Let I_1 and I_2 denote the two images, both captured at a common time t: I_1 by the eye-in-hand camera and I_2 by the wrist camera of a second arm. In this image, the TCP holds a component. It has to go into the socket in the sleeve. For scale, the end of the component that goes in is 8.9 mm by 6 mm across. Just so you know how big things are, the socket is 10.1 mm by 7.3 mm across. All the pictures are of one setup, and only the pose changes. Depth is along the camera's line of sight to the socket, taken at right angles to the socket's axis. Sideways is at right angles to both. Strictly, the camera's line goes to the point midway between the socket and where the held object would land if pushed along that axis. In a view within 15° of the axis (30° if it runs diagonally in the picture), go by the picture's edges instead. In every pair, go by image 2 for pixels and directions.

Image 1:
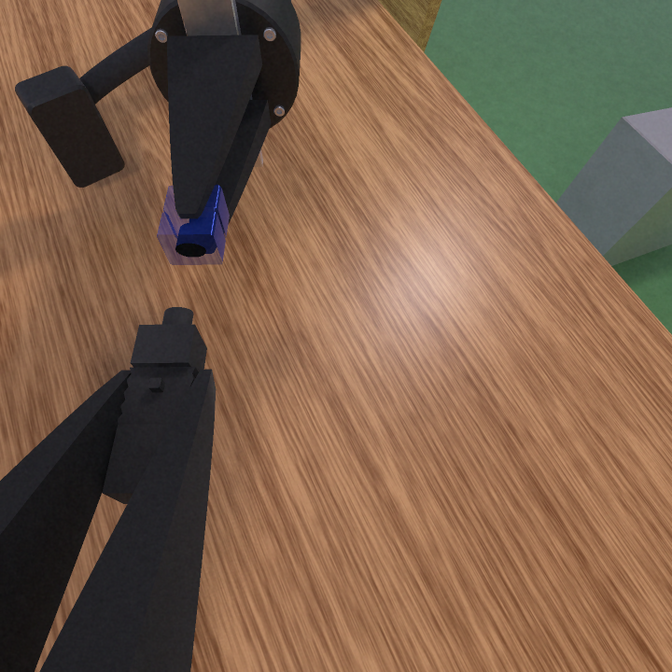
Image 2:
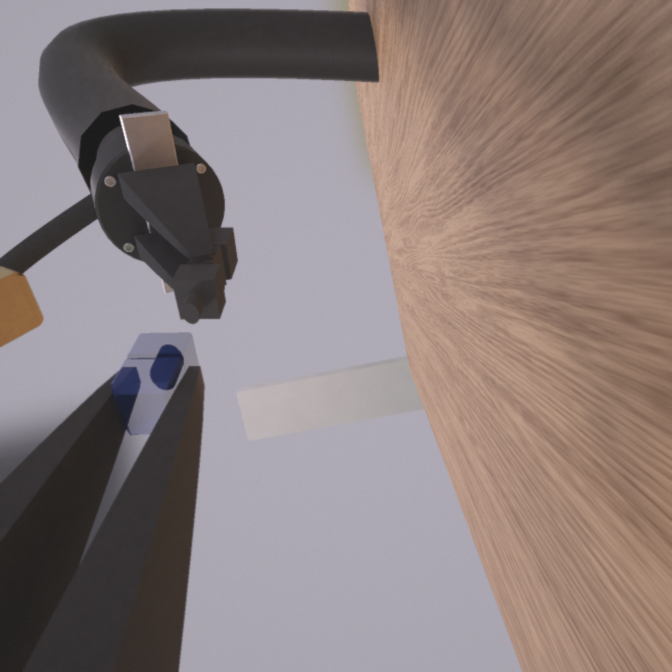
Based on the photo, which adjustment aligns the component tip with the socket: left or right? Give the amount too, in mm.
0 mm
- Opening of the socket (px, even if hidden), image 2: (171, 357)
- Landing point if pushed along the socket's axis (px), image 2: (171, 357)

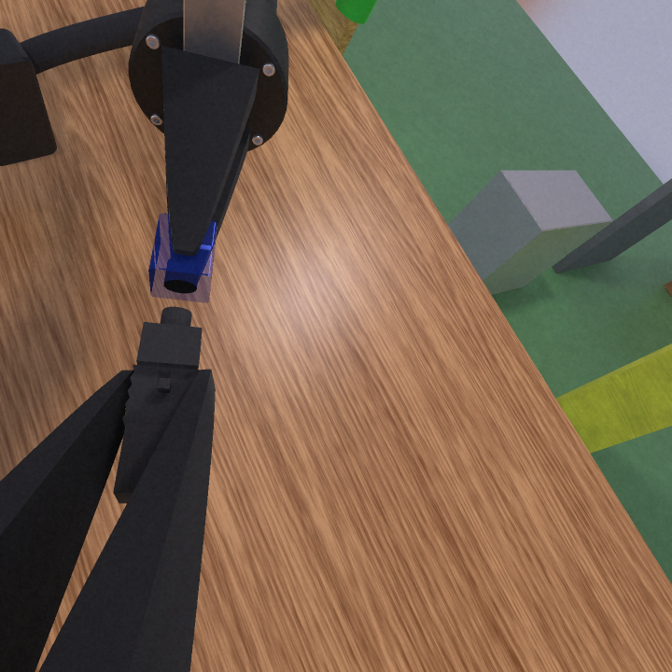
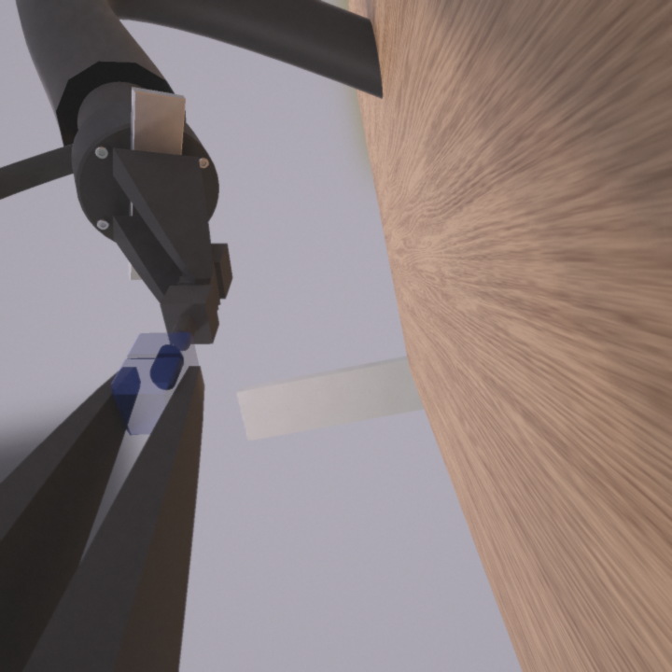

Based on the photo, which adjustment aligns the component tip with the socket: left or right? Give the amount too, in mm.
0 mm
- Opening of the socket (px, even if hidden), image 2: (171, 357)
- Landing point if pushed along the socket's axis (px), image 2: (172, 358)

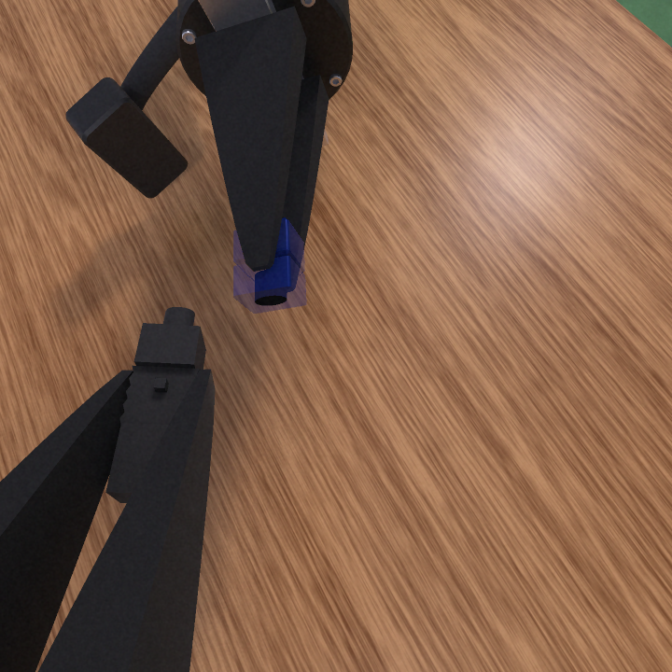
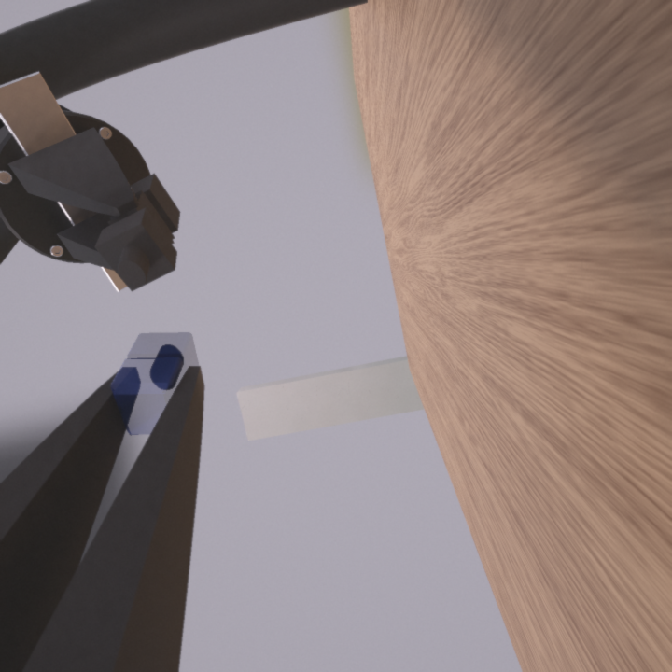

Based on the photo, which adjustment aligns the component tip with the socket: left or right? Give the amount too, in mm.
Right, 20 mm
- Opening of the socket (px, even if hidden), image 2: (171, 357)
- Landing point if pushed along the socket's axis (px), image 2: (131, 275)

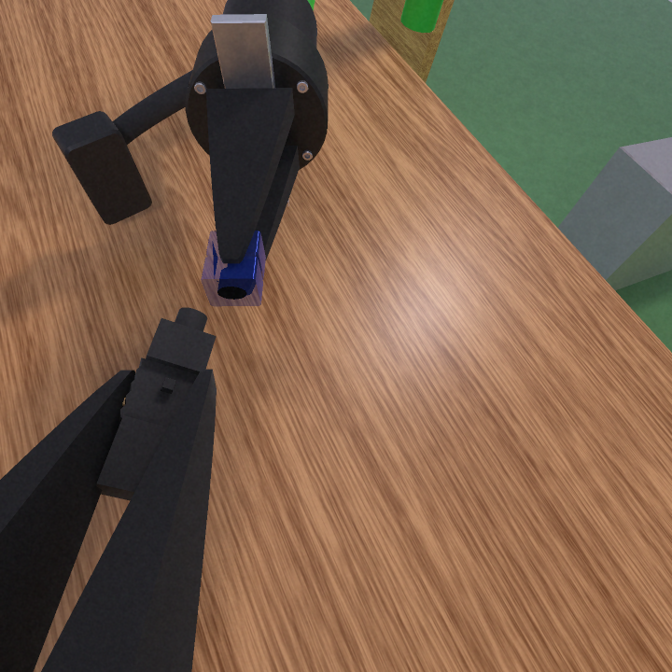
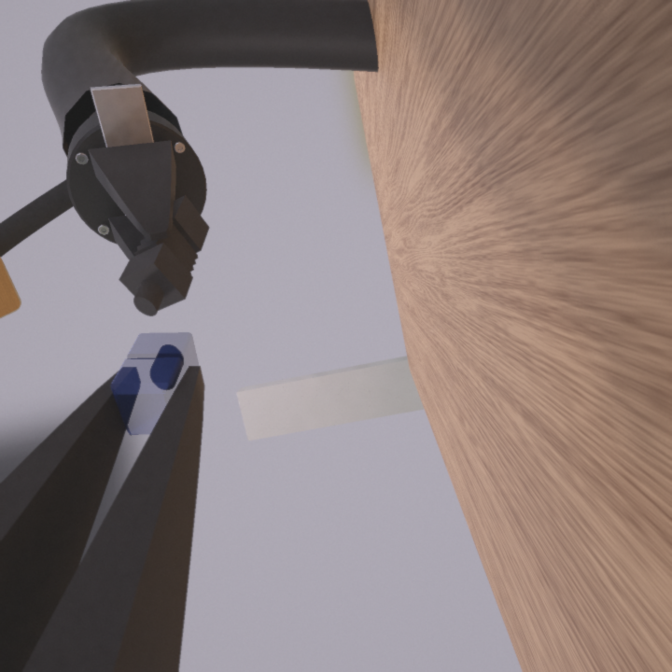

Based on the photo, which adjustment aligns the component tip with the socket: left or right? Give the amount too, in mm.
Right, 14 mm
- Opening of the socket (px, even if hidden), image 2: (171, 357)
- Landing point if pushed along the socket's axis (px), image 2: (127, 336)

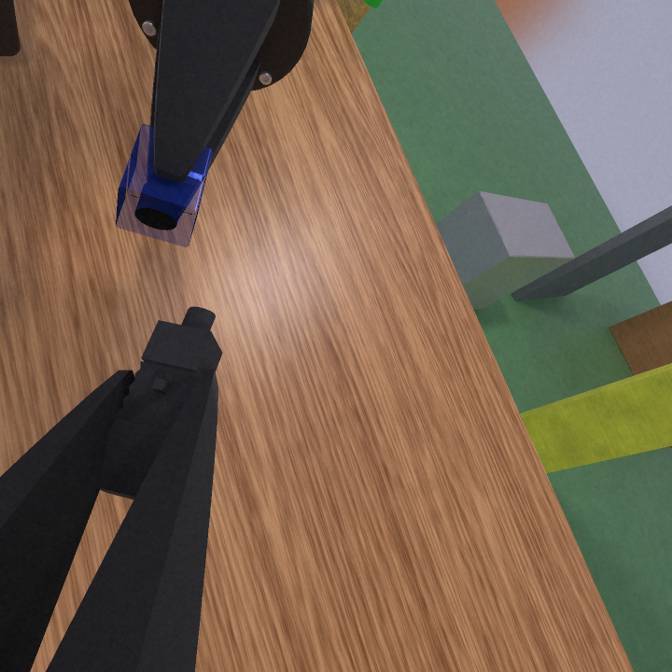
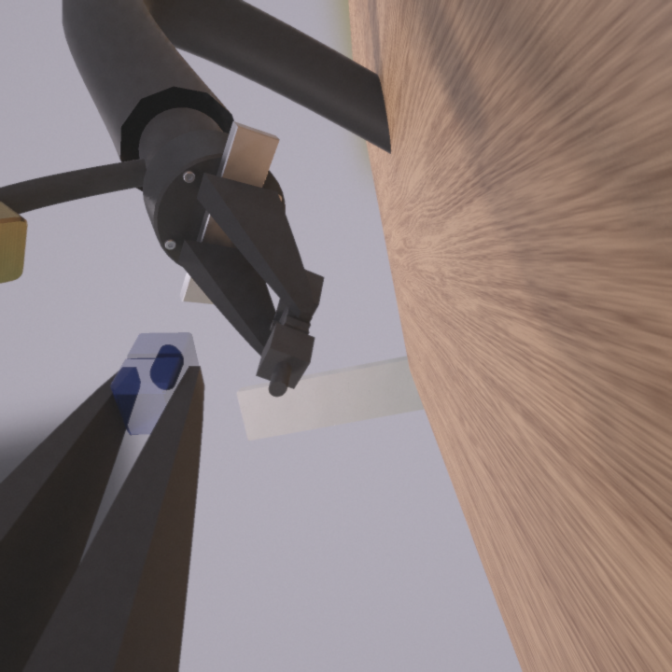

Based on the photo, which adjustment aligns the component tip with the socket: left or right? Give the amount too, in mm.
Left, 34 mm
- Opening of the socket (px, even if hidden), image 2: (171, 357)
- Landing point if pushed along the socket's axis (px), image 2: (276, 400)
